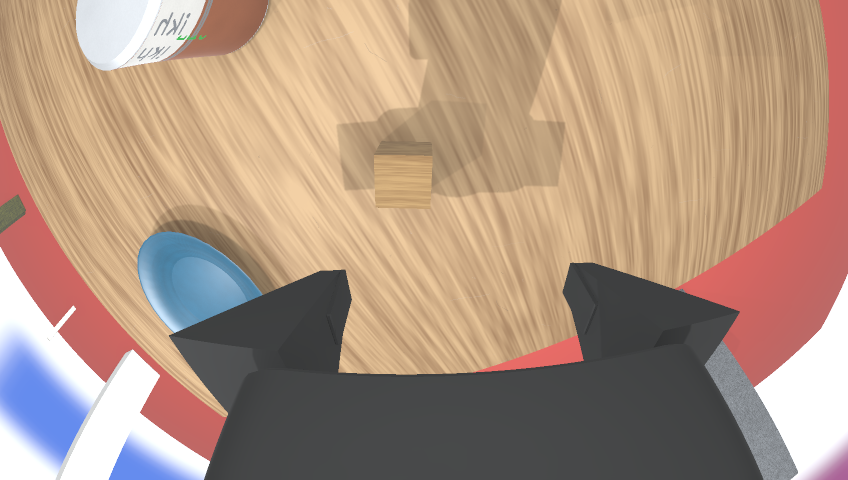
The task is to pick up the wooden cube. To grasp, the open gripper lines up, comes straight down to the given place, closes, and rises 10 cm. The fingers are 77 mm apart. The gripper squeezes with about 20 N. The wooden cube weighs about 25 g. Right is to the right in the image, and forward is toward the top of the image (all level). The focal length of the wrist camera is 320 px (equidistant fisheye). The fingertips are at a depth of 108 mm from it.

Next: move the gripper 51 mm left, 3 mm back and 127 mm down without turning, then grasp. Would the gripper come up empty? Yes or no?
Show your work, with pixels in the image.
Open fingertips: [318, 173] and [425, 168]
Their height above the table: 5 mm
Way in: a finger hits the wooden cube at [427, 192].
Answer: Yes
